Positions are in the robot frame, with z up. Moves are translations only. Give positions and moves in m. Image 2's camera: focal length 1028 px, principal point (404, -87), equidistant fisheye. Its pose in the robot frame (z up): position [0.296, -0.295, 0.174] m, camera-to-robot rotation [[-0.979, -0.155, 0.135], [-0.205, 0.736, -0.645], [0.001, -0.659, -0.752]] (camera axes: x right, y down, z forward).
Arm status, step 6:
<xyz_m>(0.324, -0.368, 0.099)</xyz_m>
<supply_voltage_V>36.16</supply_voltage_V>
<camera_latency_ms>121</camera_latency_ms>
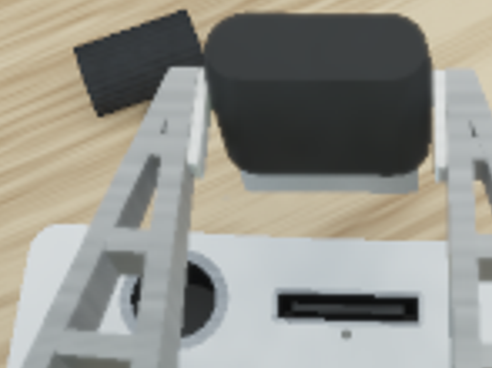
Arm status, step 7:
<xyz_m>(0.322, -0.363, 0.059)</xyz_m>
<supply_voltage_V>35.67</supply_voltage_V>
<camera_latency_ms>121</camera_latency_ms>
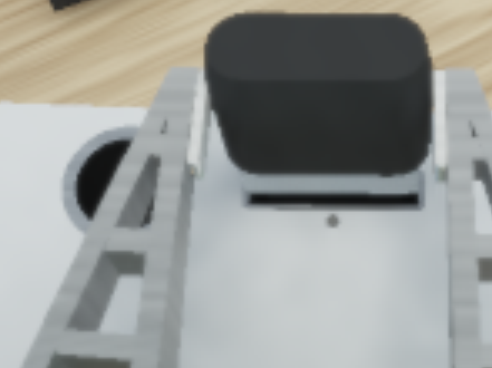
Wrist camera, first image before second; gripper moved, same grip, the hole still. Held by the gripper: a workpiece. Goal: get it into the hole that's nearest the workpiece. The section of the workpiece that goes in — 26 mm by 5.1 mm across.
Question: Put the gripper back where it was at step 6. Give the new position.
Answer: (0.324, -0.368, 0.099)
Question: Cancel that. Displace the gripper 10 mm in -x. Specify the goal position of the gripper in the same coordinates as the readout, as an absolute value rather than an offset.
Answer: (0.312, -0.363, 0.059)
